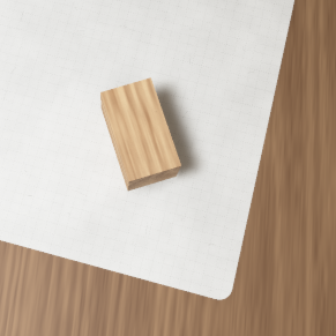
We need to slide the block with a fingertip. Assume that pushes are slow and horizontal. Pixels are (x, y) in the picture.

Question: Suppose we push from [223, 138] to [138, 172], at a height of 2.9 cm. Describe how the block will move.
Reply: It slides, and turns clockwise by about 45° (seen from above).
